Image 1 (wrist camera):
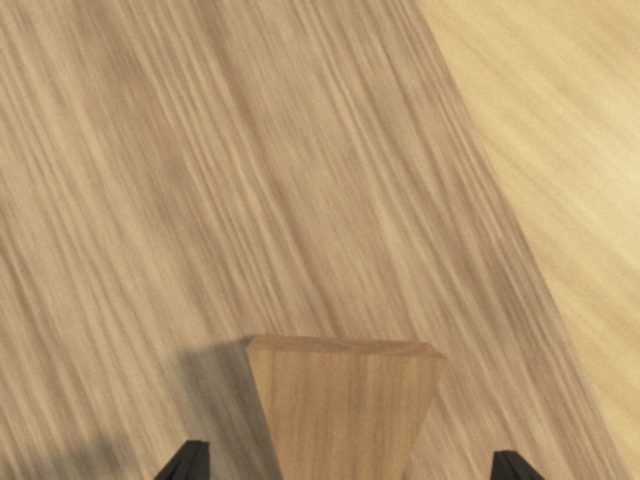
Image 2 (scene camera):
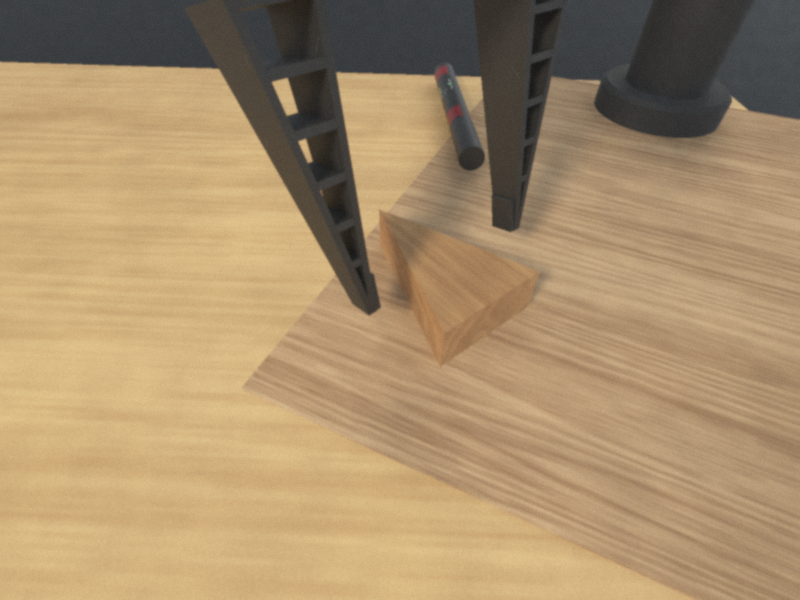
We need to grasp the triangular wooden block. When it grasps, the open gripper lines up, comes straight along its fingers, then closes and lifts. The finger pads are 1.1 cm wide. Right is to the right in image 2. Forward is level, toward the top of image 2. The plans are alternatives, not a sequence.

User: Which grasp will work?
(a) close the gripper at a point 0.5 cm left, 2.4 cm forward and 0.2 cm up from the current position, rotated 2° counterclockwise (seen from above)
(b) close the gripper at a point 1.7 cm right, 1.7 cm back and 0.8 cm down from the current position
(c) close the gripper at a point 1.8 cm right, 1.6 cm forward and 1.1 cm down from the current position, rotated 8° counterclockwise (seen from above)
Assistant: (b)
